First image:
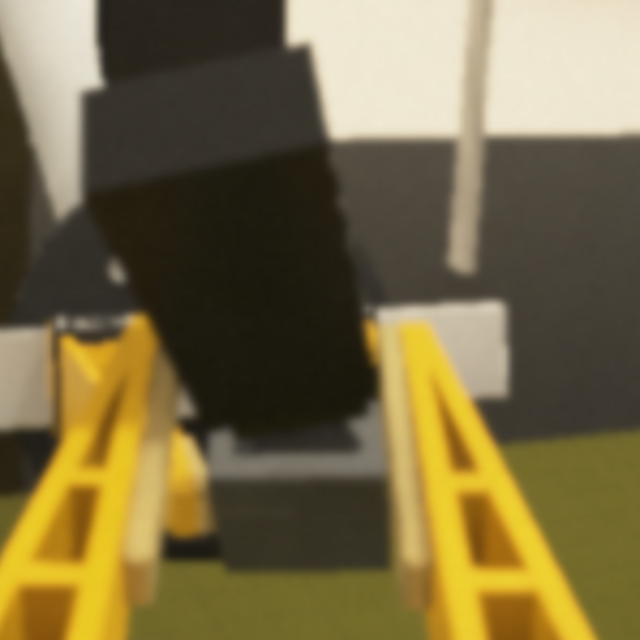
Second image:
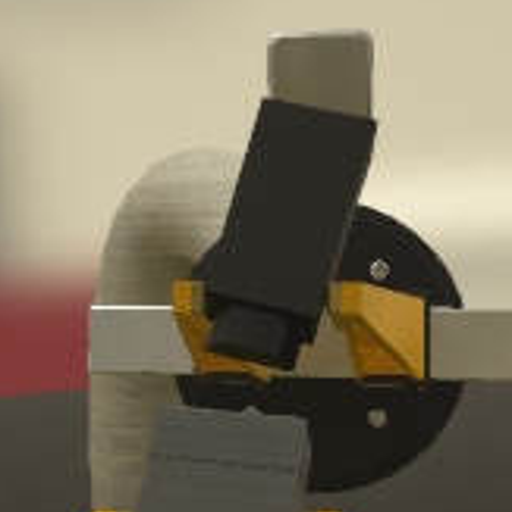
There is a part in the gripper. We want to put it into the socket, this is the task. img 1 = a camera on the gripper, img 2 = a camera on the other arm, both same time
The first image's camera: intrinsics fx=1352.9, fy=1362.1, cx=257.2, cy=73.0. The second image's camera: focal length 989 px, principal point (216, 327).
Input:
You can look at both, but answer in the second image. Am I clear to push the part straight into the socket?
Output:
Not yet. Tilt the part's tail end 7° left, pivoting on its tip. Turn it 6° clockwise, as seen from its tail end. Move the part 5.8 mm closer to the camera. Then slide it straight in.
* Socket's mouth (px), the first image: (296, 430)
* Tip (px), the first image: (299, 408)
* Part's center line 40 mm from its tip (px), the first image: (212, 154)
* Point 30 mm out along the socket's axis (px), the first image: (278, 271)
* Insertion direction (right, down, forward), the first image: [0.08, 0.70, 0.71]
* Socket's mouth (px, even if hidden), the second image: (237, 426)
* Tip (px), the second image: (248, 355)
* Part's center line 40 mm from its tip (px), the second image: (311, 151)
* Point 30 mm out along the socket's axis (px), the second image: (266, 249)
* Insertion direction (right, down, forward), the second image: [-0.16, 0.87, -0.46]
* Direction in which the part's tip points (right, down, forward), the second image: [-0.28, 0.86, -0.43]
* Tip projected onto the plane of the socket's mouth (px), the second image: (234, 441)
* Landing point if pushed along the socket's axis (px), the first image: (307, 476)
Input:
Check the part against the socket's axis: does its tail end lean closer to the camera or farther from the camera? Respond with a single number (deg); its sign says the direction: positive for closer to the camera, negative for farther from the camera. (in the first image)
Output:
-1
